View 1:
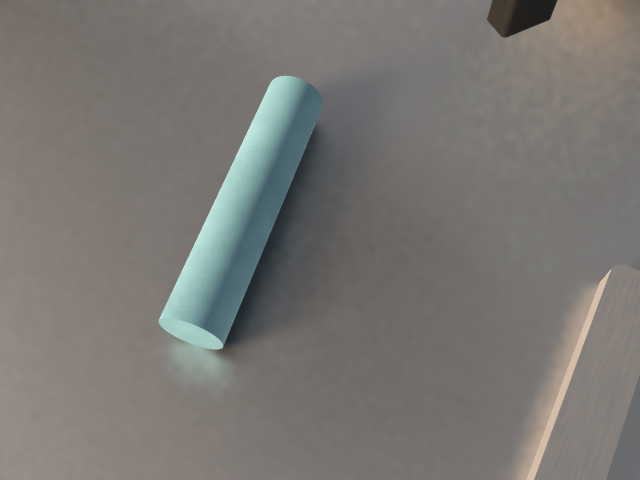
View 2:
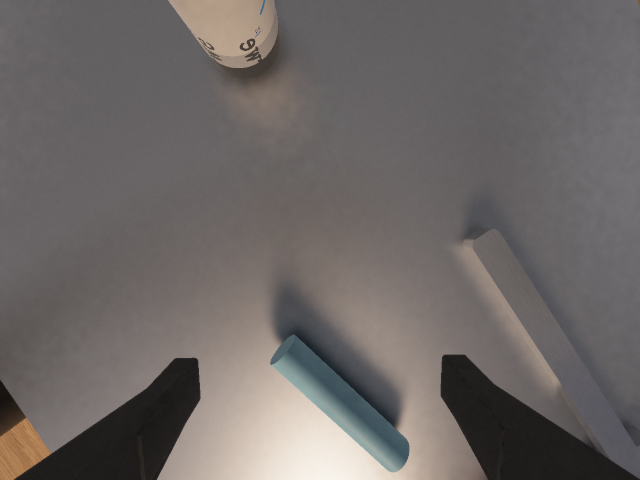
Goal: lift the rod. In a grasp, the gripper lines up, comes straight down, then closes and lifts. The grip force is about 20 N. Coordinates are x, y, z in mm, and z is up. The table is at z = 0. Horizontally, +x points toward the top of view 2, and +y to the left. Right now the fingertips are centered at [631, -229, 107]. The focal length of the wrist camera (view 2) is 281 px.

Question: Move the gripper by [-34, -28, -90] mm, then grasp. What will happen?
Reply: A finger hits the rod on the way in.

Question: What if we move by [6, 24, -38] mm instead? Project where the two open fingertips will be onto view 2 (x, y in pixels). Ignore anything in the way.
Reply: [182, 322] and [360, 320]
